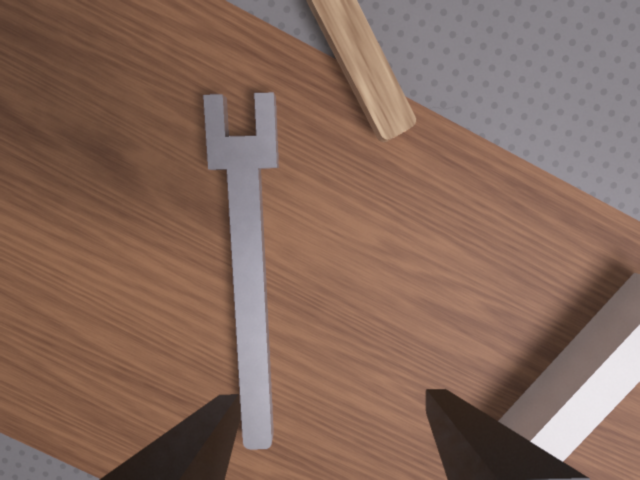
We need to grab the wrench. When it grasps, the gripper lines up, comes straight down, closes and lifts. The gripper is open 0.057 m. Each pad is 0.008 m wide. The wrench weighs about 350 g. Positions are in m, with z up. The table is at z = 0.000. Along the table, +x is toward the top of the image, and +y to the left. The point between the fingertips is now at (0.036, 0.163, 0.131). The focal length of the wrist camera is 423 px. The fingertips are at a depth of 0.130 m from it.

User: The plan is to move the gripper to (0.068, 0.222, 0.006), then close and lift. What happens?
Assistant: It's held firmly, and lifts cleanly.

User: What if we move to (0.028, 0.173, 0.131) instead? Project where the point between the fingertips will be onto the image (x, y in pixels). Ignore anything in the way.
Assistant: (299, 424)

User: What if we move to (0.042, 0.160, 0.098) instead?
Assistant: (338, 341)
